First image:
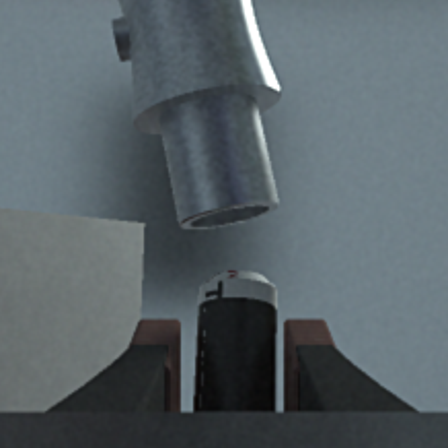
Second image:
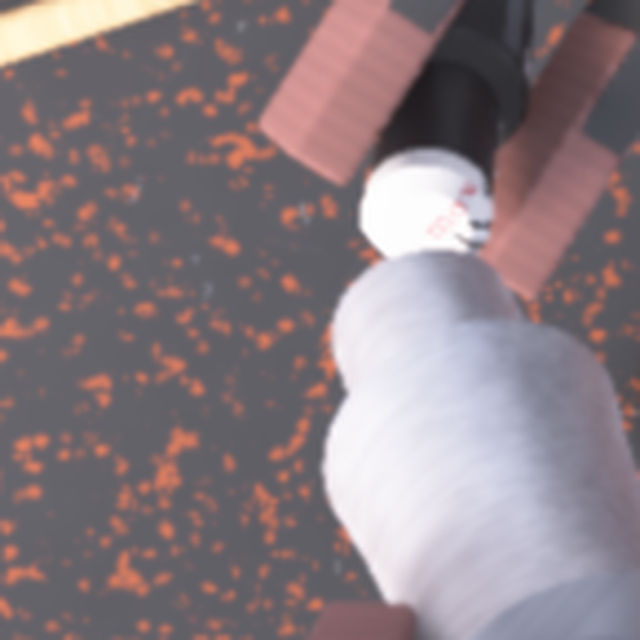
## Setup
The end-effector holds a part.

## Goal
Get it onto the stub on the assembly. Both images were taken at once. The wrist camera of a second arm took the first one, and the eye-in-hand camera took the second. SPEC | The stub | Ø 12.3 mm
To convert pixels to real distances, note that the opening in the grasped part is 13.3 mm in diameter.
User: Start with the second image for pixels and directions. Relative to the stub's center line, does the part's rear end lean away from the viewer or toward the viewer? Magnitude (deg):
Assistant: Toward, 4°
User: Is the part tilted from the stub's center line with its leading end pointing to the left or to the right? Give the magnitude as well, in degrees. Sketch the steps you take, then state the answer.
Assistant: Leading end at (422, 322)
30 mm back along its center line: (511, 531)
If it were straight, that would be at (393, 548)
The difference has a component of 114.4 px to the right
At about 12.46 px/mm, that's 114.4 / 12.46 = 9.2 mm
Its rear end leans asin(9.2 / 30) = 18° that way, so its leading end points to the left
Final answer: Left, 18°
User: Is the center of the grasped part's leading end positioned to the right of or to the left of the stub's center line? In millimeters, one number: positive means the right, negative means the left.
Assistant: 0.8
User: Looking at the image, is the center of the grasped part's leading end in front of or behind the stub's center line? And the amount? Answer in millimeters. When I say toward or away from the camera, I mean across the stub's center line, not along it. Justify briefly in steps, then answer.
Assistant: The second image: leading end at (422, 322), stub at (425, 231)
The first image: leading end at (229, 216), stub at (238, 279)
Let g be the gap along the axis, d the offset away from the second image's camera, and s the offset to the right in the second image
s ≈ 0.8 mm
In the second image it looks 8.3 mm out along the axis: 0.57 g + 0.82 d = 8.3
In the first image it looks 10.1 mm out along the axis: 0.95 g - 0.28 d + 0.16 s = 10.1
Solving: g = 11.2 mm, d = 2.3 mm
Final answer: Behind, 2.3 mm
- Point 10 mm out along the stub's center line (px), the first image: (240, 220)
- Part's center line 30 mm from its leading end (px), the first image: (194, 47)
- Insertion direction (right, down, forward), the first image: [-0.03, 0.87, -0.49]
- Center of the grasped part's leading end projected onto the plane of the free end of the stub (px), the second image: (431, 251)
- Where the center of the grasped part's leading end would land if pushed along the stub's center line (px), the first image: (227, 282)
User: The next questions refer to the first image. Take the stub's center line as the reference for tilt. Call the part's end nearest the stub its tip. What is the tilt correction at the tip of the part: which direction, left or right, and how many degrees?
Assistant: Left, 14°
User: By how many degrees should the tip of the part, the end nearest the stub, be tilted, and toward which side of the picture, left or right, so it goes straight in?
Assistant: 14° to the left
